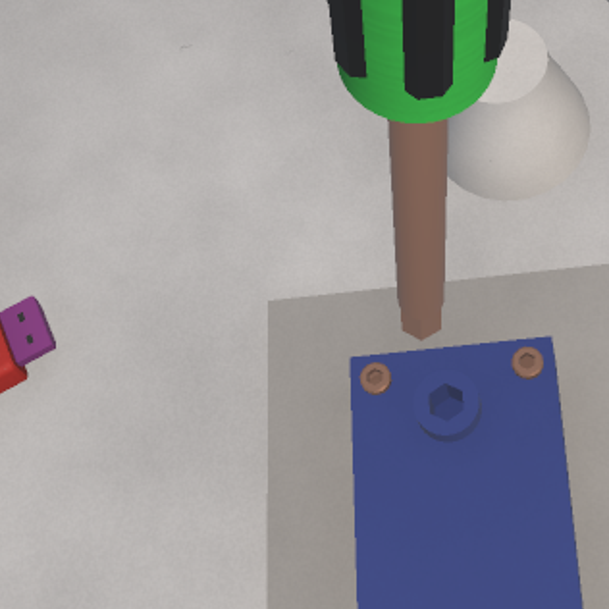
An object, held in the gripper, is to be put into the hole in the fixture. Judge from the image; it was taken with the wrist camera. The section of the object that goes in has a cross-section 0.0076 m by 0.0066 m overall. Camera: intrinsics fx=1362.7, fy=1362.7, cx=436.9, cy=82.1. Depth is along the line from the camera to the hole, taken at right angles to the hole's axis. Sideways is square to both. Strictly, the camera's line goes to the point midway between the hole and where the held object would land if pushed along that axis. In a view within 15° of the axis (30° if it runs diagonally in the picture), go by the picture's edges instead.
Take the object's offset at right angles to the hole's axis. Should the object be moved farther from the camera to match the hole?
Yes
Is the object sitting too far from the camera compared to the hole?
No
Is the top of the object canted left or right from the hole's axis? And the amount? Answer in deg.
Right, 7°
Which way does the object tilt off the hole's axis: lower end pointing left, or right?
Left
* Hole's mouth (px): (446, 402)
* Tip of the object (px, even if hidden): (421, 320)
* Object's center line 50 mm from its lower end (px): (419, 185)
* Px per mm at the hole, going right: 5.0
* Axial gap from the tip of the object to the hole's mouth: 51.3 mm
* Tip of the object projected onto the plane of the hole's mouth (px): (456, 411)
